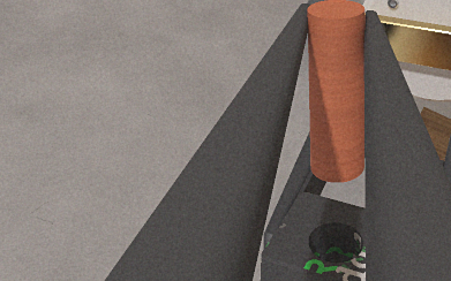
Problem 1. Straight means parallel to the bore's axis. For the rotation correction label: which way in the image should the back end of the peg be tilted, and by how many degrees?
Right, 4°
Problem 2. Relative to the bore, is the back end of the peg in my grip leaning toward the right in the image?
No
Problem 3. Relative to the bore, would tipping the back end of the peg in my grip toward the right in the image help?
Yes
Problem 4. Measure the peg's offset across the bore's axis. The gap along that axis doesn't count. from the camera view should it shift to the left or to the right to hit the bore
to the right
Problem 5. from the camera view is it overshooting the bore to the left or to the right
to the left
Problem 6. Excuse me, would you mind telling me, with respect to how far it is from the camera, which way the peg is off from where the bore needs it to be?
Too far from the camera
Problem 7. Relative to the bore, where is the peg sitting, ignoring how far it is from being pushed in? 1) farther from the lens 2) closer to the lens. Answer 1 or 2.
1
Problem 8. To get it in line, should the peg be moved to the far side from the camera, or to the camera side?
To the camera side, 1.7 mm.
